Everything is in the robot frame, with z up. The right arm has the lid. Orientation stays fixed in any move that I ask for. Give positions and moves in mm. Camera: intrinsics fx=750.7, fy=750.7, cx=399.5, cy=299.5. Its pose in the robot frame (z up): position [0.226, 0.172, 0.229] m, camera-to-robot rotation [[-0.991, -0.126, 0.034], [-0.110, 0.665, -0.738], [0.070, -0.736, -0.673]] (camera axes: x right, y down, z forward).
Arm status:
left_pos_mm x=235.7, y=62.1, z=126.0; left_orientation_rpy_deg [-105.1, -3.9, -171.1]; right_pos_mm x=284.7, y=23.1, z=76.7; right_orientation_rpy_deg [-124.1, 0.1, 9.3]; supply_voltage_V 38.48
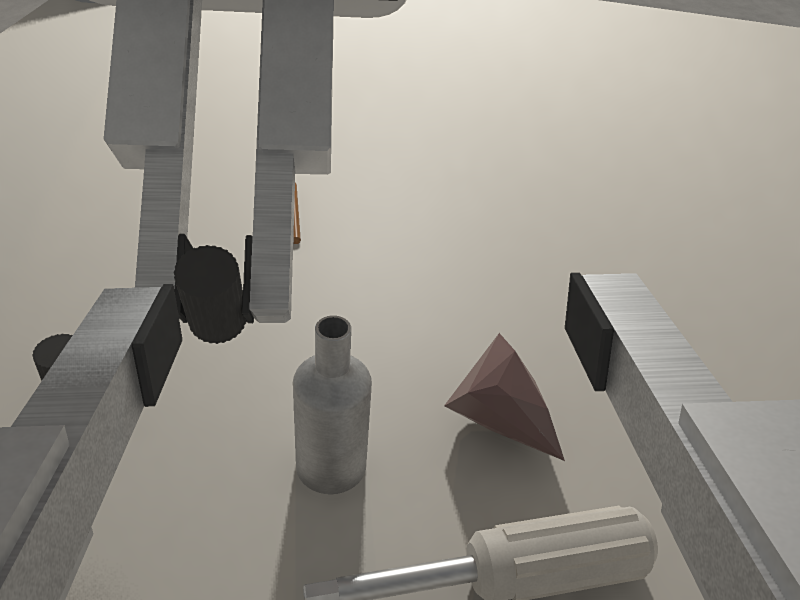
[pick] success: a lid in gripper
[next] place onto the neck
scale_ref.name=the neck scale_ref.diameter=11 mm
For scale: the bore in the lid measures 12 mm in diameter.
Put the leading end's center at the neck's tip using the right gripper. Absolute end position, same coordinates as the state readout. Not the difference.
x=251.4, y=17.5, z=73.4
